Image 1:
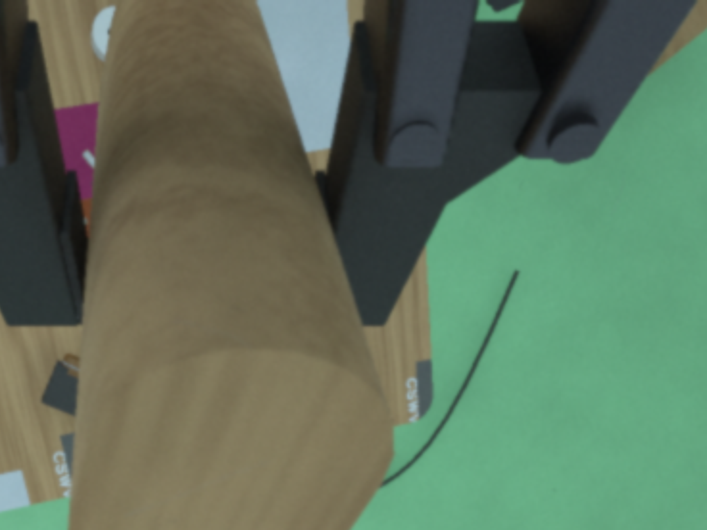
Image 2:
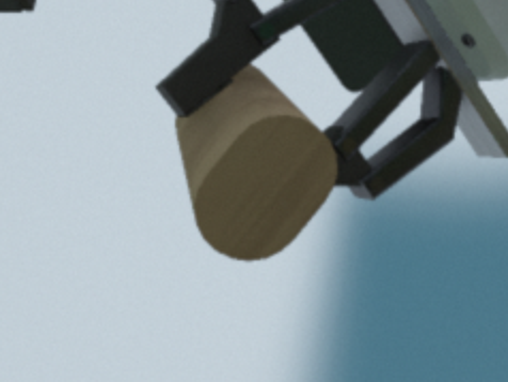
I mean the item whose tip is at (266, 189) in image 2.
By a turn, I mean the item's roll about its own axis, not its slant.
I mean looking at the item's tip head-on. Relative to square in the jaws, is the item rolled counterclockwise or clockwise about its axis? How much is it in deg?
15° counterclockwise
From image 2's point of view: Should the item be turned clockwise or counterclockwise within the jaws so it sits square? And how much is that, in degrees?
15° clockwise
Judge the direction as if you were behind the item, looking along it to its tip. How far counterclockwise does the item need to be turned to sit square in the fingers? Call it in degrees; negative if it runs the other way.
15
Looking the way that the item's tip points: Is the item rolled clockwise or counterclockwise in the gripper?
Clockwise
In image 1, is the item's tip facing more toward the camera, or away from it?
Away
